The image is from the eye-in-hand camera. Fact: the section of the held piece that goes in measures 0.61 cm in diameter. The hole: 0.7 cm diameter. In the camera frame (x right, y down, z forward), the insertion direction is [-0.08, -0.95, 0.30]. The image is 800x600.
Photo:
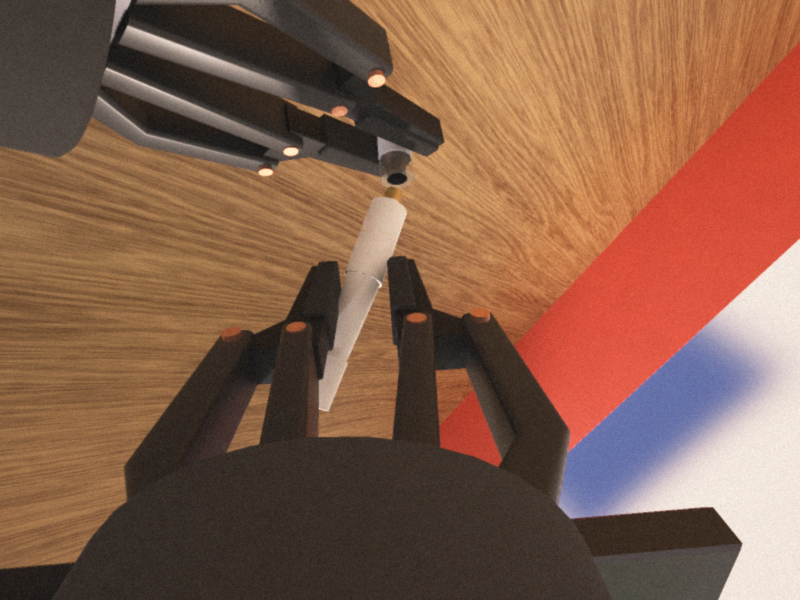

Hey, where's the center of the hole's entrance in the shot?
(397, 179)
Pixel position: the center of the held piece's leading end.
(394, 191)
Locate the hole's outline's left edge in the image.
(387, 180)
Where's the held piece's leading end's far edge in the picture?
(395, 196)
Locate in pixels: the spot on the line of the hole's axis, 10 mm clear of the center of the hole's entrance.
(399, 203)
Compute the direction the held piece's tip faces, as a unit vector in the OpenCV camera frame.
[0.30, -0.91, 0.30]
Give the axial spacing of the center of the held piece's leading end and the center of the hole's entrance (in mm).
5.1 mm
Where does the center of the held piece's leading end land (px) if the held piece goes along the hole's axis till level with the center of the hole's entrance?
(393, 179)
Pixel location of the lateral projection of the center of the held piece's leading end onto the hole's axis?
(398, 191)
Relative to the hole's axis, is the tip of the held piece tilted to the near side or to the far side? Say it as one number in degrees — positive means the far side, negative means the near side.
+1.5
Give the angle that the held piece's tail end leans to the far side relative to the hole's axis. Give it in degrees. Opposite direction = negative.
-1.5
